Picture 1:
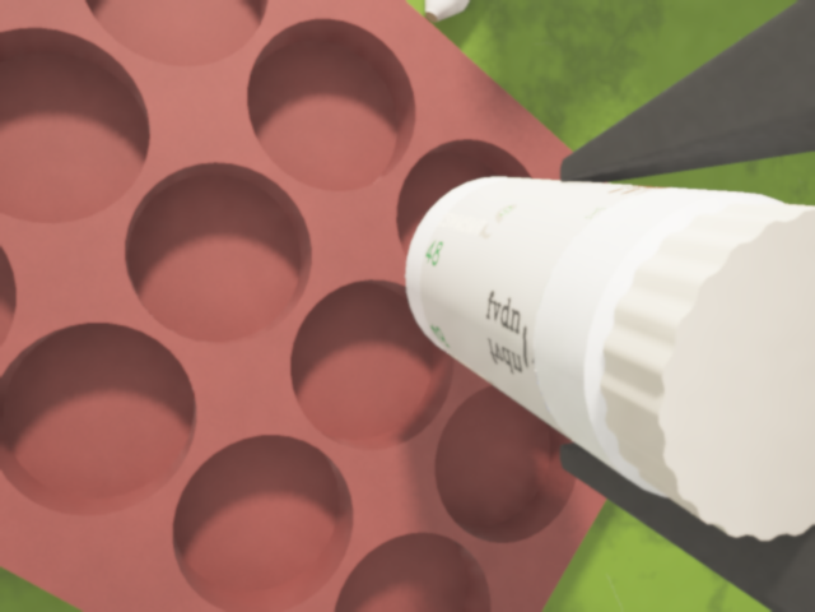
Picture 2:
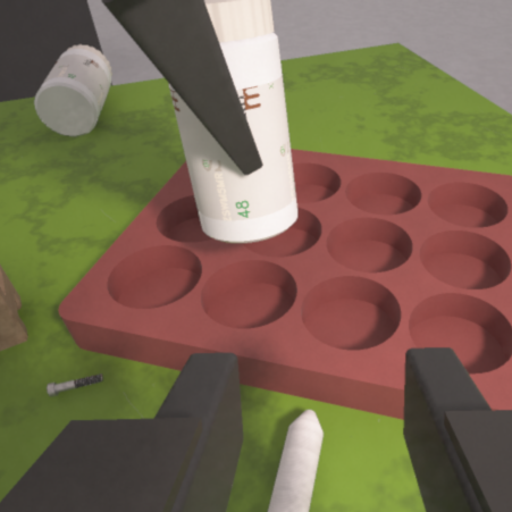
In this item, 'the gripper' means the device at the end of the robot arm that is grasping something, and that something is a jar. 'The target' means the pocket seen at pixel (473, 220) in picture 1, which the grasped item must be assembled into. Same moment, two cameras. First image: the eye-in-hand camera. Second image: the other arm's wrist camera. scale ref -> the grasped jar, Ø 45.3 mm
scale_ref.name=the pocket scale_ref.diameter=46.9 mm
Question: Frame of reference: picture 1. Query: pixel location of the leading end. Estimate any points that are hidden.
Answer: [490, 270]
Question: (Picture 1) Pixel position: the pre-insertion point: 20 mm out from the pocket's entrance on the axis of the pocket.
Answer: [504, 210]
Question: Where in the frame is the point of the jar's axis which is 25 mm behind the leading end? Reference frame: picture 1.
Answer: [540, 288]
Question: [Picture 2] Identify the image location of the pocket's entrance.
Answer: [249, 291]
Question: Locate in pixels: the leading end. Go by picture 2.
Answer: [250, 222]
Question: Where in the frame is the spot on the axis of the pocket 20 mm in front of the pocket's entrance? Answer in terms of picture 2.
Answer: [244, 261]
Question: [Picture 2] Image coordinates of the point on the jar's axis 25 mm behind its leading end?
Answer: [242, 171]
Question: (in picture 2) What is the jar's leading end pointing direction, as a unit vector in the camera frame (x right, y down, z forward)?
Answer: [0.08, 0.84, 0.53]
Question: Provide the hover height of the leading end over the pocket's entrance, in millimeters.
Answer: 29
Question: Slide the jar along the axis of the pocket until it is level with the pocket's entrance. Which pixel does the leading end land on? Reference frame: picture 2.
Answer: [256, 266]
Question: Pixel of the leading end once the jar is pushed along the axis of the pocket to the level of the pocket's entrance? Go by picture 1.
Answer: [446, 276]
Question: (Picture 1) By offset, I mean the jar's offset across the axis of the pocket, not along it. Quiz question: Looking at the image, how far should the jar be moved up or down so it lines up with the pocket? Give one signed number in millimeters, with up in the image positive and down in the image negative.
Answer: +14 mm
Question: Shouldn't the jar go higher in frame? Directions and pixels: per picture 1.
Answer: Yes
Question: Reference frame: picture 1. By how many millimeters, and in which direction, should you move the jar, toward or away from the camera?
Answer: 12 mm away from the camera
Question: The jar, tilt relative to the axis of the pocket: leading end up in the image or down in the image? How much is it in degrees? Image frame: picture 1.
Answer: 12° up
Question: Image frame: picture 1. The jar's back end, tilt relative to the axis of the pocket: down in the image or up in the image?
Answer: Down
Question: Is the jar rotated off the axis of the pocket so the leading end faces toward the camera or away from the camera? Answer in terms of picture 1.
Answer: Away
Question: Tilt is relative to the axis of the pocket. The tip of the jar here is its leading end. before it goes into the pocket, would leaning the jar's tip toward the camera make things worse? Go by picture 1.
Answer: no
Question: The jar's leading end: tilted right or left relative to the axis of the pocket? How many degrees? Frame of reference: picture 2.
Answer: 2° right
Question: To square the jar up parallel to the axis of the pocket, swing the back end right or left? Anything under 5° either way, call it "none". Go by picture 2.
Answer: none
